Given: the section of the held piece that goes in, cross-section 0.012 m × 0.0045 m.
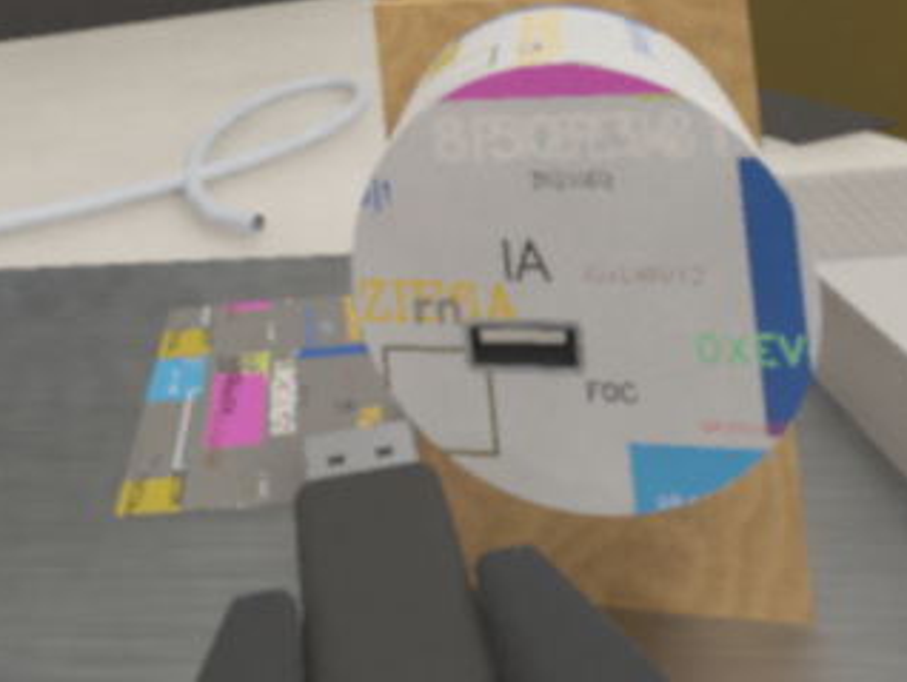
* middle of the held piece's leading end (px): (358, 447)
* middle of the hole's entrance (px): (523, 346)
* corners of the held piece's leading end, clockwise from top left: (303, 436), (406, 418), (413, 457), (309, 476)
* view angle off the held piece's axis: 30°
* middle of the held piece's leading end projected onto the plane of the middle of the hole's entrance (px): (371, 407)
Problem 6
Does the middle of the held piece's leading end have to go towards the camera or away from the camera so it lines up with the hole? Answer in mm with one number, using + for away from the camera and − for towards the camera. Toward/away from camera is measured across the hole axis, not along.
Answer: -13
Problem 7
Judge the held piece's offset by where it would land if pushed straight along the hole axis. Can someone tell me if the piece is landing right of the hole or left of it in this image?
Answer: It's landing left of it.
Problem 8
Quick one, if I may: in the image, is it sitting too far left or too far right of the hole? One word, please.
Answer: left
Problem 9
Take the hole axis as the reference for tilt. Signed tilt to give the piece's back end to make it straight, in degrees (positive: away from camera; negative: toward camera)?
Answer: +5°
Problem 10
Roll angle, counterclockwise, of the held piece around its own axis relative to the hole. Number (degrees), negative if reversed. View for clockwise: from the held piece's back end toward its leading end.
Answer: 4
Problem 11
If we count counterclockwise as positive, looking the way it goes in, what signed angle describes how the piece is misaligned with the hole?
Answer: 4°
